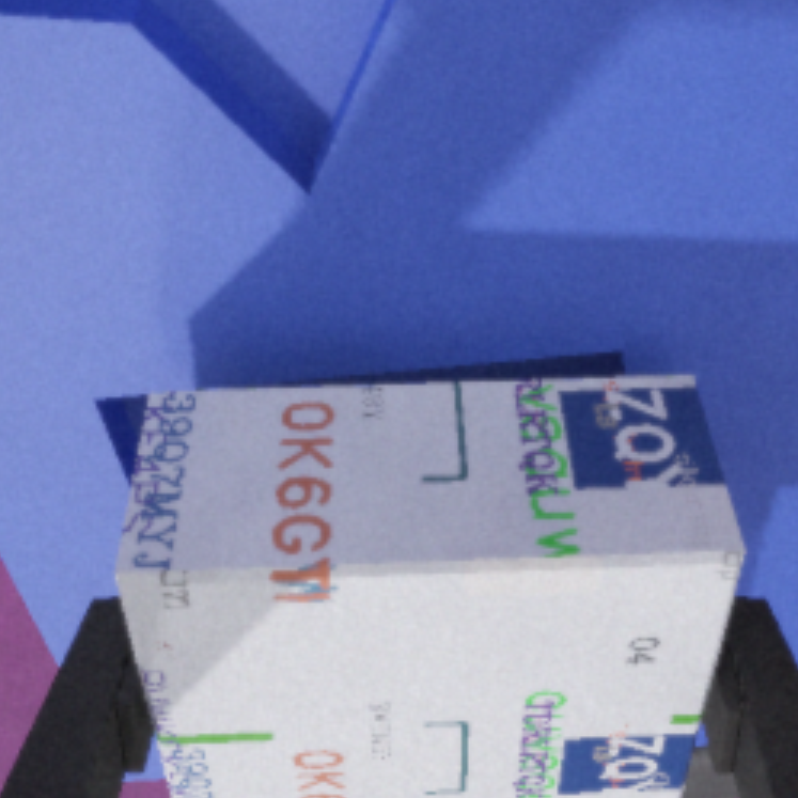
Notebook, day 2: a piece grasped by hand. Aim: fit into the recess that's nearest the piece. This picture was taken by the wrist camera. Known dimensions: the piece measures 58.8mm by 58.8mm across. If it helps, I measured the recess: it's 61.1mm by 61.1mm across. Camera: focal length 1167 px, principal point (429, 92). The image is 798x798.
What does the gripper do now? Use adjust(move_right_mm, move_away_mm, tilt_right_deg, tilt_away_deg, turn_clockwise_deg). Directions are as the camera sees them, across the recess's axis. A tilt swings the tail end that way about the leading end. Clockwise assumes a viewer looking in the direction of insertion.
adjust(-3.6, 5.0, -3, -2, -8)
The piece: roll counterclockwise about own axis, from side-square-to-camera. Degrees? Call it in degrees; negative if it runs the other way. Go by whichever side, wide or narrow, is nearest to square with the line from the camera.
-1
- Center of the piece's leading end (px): (423, 542)
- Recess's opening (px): (394, 546)
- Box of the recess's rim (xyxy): [93, 350, 646, 698]
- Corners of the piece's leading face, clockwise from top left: (160, 391), (683, 375), (631, 660), (213, 677)
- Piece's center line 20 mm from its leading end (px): (430, 704)
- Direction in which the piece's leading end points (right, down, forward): [-0.04, -0.57, 0.82]
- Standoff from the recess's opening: 2.9 mm
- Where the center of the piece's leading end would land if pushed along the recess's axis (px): (424, 522)
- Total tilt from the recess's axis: 4°
